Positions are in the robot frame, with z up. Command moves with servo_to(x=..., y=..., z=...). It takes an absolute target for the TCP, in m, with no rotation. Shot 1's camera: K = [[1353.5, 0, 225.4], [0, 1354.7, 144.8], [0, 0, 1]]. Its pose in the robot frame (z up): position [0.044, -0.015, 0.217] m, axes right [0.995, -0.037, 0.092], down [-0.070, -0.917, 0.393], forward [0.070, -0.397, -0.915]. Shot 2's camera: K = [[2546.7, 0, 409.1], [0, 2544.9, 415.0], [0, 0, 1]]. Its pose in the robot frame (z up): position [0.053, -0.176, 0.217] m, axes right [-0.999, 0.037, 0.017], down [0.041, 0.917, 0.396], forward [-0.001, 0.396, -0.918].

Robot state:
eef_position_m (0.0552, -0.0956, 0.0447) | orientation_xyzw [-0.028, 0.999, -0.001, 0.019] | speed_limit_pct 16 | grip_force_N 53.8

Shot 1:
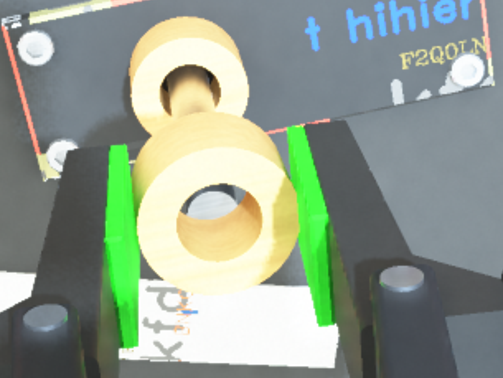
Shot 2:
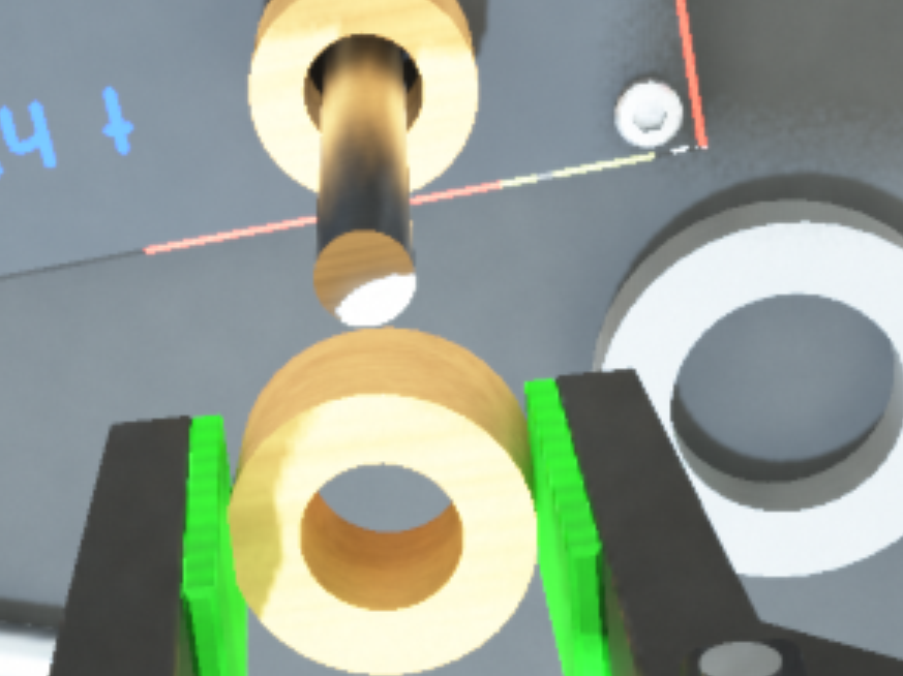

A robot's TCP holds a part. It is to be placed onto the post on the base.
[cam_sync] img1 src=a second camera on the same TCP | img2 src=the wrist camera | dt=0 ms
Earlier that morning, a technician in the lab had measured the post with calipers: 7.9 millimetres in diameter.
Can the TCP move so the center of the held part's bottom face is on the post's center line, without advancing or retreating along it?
servo_to(x=0.0565, y=-0.1063, z=0.0447)
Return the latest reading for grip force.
53.8 N
